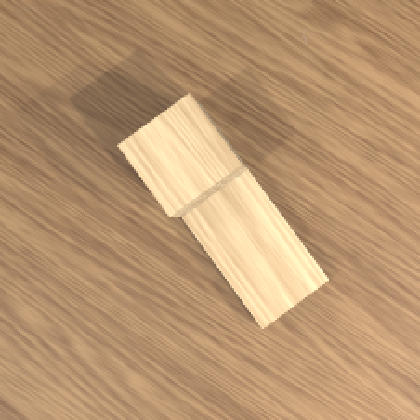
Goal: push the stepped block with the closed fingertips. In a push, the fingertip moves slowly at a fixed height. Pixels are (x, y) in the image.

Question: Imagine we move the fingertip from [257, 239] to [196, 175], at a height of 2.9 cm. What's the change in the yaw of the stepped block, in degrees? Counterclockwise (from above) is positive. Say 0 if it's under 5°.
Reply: 0
